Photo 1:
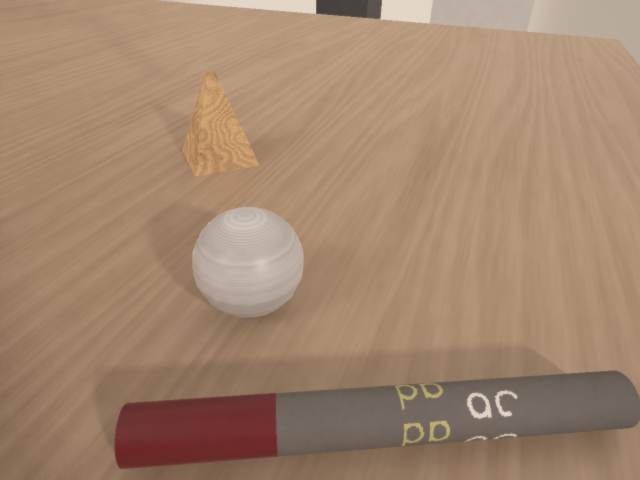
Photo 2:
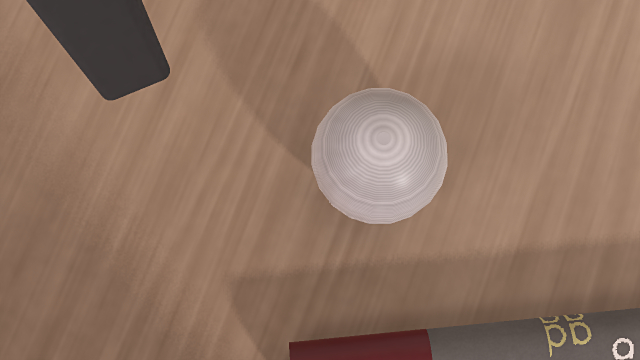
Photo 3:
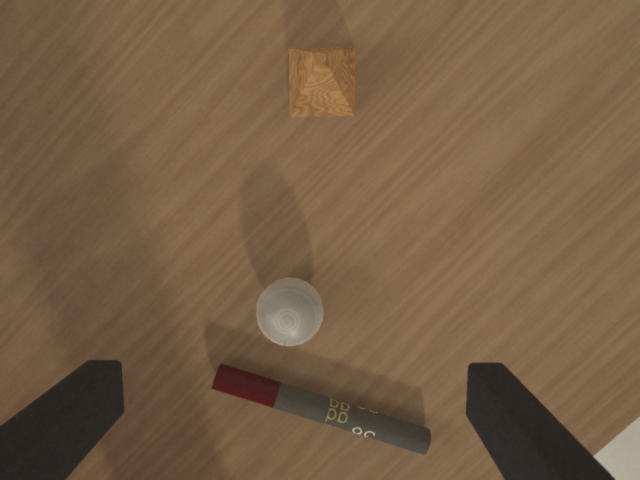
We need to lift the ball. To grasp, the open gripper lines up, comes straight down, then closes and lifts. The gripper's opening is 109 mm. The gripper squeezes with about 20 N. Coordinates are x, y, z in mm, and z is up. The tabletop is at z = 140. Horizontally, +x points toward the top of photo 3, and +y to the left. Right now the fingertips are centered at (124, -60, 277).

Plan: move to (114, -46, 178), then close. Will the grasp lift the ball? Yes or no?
No
